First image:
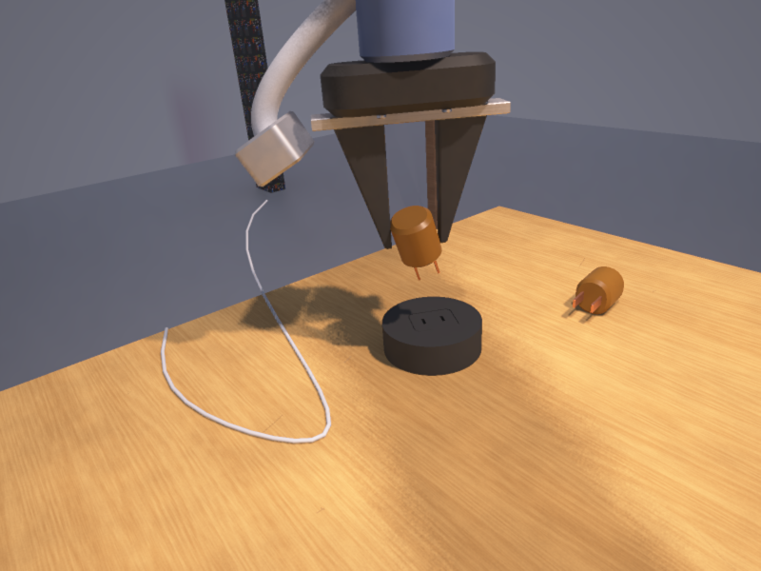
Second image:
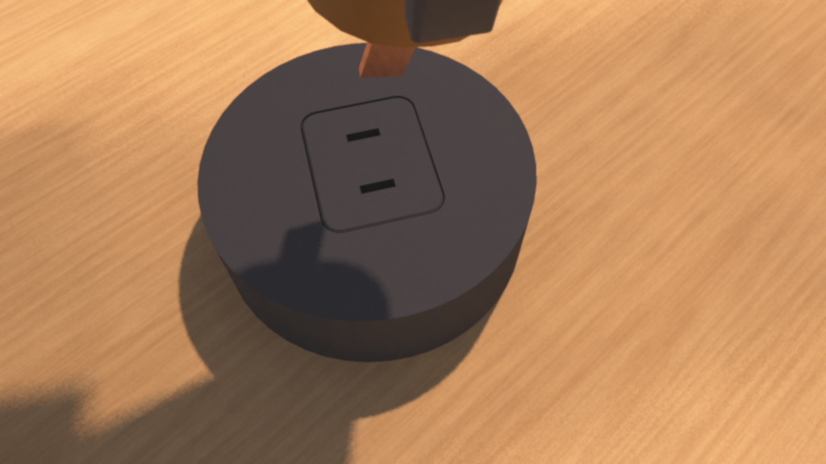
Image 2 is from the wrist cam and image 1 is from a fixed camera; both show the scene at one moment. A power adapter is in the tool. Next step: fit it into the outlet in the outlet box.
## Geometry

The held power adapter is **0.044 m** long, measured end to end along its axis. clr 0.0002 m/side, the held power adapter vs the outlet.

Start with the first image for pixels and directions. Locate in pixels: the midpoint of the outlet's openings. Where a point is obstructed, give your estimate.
[433, 319]
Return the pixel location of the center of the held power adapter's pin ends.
[428, 274]
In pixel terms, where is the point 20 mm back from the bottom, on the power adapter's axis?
[419, 249]
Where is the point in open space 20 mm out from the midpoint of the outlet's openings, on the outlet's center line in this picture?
[432, 292]
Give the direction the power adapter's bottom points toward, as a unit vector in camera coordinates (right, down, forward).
[0.30, 0.74, 0.60]
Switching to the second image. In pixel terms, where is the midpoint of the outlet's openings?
[370, 160]
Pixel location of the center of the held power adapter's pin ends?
[373, 35]
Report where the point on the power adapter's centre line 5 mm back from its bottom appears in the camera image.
[380, 16]
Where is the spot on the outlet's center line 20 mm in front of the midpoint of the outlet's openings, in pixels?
[363, 90]
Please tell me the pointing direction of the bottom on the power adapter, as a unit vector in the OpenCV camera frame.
[-0.24, 0.28, 0.93]
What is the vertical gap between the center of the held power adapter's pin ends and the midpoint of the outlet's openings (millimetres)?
34.4
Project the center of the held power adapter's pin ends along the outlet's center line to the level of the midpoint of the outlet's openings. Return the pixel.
[383, 169]
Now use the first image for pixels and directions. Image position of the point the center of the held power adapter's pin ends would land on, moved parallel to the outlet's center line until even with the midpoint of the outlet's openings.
[429, 321]
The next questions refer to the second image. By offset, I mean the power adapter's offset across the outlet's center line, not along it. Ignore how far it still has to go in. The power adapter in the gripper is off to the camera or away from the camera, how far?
To the camera, 2.4 mm.
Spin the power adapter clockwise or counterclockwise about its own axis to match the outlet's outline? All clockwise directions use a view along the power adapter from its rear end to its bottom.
Counterclockwise
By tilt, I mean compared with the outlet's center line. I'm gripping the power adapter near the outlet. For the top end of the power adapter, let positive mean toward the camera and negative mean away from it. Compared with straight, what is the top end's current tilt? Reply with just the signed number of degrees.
15
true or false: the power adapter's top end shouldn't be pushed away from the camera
false
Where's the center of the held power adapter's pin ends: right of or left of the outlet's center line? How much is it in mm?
2.3 mm right
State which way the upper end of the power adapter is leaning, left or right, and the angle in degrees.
Right, 13 degrees
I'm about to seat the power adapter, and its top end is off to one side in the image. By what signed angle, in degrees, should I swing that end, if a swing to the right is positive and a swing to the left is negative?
-13°
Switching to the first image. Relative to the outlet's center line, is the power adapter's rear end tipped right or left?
Left
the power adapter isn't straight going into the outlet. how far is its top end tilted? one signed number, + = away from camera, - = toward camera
-14°
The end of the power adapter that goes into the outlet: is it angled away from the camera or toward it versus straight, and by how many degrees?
Away from the camera, 14°
